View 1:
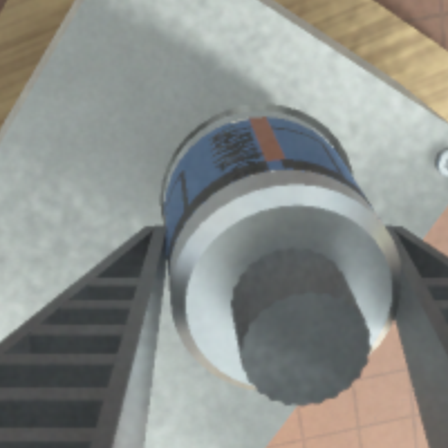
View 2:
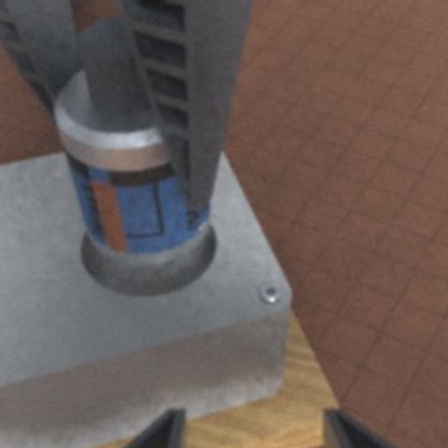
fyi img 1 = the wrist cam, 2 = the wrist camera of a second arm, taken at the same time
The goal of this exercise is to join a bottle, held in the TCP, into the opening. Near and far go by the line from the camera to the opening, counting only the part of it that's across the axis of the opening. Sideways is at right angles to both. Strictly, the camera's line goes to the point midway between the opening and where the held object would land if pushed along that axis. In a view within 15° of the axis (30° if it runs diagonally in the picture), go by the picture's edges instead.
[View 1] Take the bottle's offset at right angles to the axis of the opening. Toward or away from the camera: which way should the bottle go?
Away from the camera
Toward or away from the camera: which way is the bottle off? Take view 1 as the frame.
Toward the camera
